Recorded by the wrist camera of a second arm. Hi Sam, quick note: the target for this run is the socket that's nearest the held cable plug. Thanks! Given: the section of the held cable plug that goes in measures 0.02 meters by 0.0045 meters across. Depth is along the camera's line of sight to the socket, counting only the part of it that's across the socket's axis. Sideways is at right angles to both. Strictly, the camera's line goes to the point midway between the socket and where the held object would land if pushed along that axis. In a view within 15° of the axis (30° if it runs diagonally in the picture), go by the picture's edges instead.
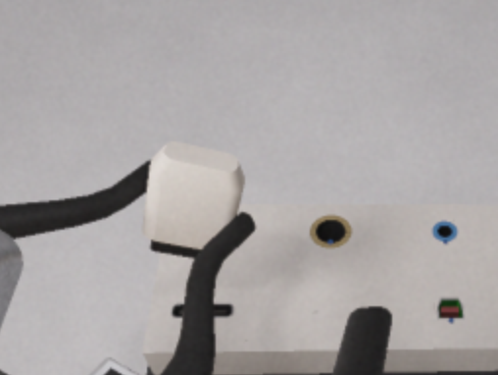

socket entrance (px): (202, 310)
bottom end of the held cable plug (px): (183, 252)
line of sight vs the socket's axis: 33°
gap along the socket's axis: 32.6 mm
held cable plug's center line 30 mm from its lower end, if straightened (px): (161, 190)
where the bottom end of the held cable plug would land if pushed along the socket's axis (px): (203, 306)

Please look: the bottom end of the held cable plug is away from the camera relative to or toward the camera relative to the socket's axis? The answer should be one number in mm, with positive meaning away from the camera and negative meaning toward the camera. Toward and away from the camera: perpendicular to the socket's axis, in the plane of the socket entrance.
1.7

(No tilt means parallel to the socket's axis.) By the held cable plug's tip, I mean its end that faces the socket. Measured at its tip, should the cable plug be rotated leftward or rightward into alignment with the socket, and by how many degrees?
Rightward, 20°

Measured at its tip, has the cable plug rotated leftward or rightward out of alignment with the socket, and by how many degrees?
Leftward, 20°

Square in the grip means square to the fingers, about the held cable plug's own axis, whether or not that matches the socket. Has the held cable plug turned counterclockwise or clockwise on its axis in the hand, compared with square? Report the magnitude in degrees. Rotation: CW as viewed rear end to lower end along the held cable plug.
counterclockwise, 28°

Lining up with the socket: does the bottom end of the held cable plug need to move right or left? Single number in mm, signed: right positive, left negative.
-0.8
